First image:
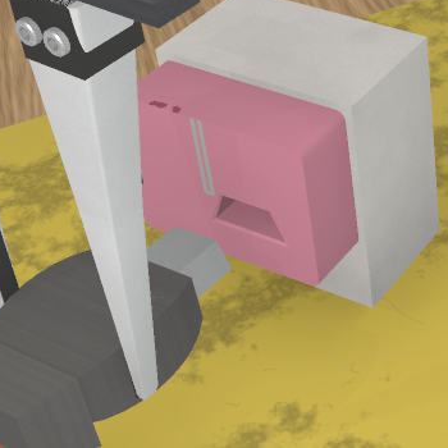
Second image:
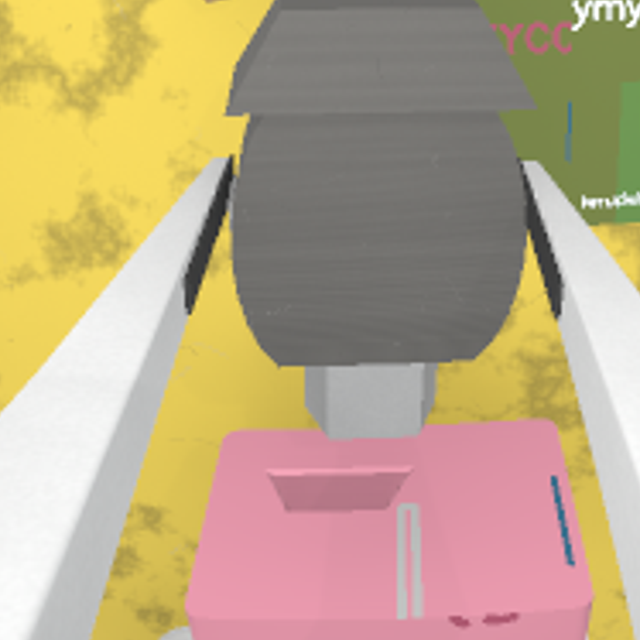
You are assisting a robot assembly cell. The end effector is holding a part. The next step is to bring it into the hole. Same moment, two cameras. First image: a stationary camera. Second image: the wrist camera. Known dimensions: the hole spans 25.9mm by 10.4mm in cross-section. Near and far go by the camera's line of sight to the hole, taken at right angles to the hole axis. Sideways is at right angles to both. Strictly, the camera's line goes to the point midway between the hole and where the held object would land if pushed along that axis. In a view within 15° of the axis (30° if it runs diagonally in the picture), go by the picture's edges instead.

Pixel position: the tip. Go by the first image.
[199, 244]

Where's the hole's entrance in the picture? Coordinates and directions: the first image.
[246, 218]

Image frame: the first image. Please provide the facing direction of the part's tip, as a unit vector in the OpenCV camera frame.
[0.52, -0.49, 0.70]

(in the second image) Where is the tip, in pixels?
[371, 423]

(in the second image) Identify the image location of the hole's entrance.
[337, 489]

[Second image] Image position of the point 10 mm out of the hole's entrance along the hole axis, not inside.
[334, 448]

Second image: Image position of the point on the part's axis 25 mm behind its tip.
[374, 304]

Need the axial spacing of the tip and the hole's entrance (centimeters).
1.39 cm

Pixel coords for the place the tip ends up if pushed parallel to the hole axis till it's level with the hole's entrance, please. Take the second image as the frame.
[375, 480]

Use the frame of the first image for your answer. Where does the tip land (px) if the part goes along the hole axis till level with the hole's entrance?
[229, 217]

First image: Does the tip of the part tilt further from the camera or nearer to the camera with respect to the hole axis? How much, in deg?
Nearer, 3°

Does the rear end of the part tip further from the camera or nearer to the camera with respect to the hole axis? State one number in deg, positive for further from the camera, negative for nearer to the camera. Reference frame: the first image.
3

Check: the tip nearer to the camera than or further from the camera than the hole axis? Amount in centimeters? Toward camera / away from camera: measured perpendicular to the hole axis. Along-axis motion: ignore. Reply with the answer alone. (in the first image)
Further, 0.61 cm

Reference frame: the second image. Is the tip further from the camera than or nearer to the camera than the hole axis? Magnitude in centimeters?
Further, 0.16 cm

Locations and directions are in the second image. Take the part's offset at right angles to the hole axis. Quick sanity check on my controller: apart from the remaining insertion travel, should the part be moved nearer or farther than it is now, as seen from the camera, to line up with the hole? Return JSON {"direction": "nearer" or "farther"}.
{"direction": "nearer"}
